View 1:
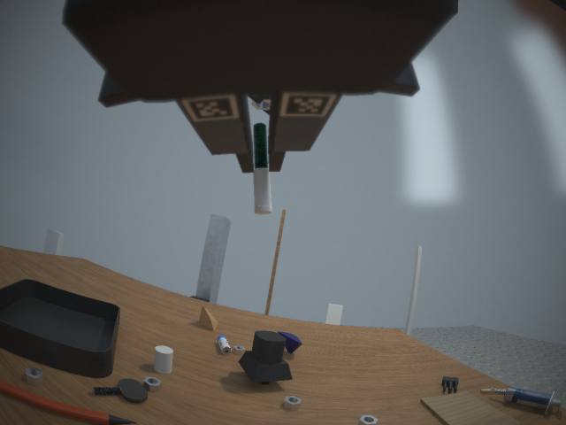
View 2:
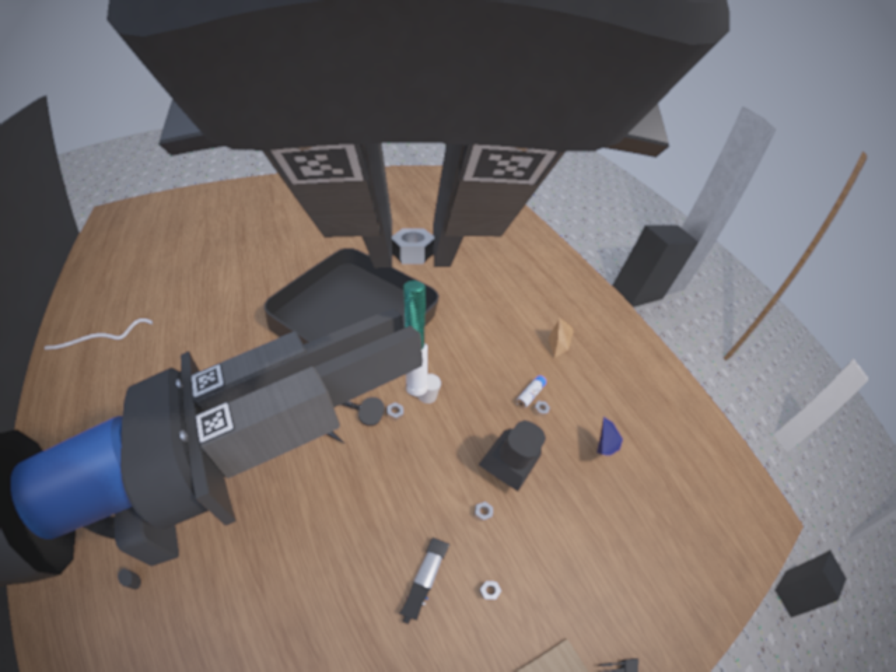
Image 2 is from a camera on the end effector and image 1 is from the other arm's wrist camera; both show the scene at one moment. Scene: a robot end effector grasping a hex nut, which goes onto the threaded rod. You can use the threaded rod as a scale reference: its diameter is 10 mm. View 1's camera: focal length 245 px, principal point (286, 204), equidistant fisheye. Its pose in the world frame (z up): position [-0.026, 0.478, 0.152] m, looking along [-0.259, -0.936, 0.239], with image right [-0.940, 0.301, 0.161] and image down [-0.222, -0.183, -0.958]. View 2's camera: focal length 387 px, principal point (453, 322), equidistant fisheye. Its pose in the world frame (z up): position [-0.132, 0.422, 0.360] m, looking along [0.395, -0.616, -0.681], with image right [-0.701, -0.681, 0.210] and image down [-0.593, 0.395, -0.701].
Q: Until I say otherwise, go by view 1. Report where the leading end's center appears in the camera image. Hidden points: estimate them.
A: (262, 105)
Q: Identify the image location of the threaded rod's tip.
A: (259, 125)
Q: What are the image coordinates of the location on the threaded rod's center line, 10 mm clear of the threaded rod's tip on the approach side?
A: (259, 114)
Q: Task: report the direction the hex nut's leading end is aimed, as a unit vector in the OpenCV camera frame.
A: [-0.03, 0.99, -0.14]
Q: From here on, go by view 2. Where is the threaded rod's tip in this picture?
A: (414, 285)
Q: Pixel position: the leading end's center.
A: (412, 254)
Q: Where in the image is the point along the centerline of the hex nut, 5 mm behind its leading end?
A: (412, 244)
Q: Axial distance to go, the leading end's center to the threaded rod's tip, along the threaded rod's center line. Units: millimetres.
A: 17.3 mm
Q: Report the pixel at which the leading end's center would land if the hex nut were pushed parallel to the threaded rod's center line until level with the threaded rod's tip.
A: (413, 289)
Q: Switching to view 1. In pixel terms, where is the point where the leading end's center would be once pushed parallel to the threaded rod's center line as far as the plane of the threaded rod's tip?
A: (263, 124)
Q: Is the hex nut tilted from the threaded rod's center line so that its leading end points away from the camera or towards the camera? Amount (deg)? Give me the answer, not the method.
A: away, 2 degrees
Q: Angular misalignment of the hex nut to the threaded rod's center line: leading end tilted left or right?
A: left
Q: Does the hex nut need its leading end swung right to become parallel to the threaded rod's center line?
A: yes
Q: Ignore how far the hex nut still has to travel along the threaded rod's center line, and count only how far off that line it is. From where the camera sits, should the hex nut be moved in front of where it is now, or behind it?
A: behind
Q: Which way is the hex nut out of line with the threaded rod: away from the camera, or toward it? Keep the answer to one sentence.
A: It is out of line toward the camera.
